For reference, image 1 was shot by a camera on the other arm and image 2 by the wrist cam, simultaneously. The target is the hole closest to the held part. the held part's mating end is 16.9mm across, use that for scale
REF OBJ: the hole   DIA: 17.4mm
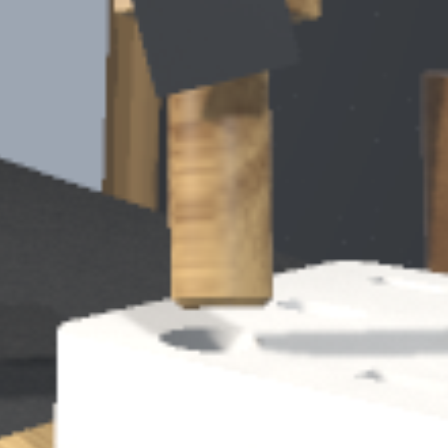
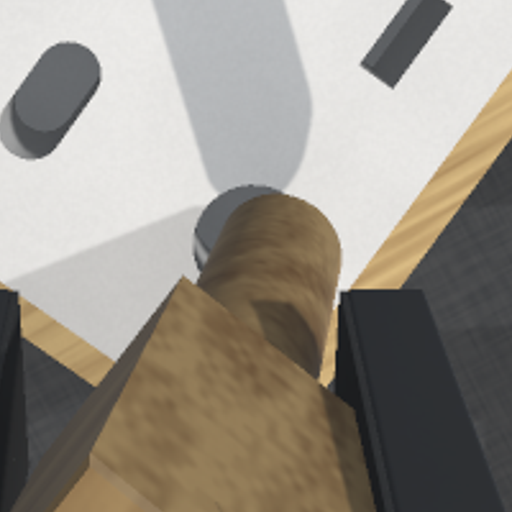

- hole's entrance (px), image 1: (210, 339)
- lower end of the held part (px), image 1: (222, 307)
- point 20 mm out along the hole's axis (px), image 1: (216, 222)
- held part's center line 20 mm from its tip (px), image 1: (220, 187)
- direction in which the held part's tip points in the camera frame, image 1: [0.01, 1.00, -0.06]
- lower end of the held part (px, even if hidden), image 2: (281, 248)
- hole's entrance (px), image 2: (253, 244)
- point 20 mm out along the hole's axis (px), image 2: (263, 298)
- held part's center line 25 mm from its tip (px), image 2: (252, 332)
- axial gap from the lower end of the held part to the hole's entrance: 0.006 m
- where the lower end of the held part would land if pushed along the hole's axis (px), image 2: (277, 233)
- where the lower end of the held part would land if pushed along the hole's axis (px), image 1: (220, 344)
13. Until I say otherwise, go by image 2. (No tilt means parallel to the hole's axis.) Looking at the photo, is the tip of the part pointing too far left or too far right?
It's pointing too far right.
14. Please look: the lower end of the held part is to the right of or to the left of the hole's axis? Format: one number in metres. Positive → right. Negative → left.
0.004
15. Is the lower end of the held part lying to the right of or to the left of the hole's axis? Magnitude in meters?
0.004 m right
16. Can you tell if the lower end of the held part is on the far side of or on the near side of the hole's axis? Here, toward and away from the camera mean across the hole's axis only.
near side
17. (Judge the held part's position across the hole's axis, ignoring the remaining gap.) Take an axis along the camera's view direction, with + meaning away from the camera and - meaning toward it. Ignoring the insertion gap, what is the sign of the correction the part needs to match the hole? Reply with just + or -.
+
